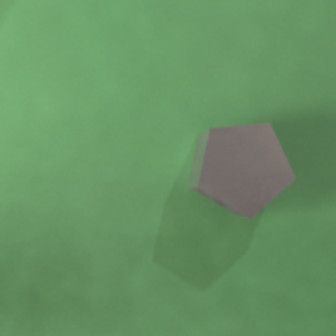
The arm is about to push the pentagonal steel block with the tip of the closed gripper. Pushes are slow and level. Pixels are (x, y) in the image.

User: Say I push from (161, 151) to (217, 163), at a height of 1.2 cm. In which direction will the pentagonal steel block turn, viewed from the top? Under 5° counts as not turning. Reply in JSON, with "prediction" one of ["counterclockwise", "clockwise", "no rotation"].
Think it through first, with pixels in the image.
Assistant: In the image, it goes mostly right.
The center of mass is at (237, 167).
The push's line passes through the center of mass.
Pushing right, through the center of mass, slides it with almost no turn.
Answer: {"prediction": "no rotation"}
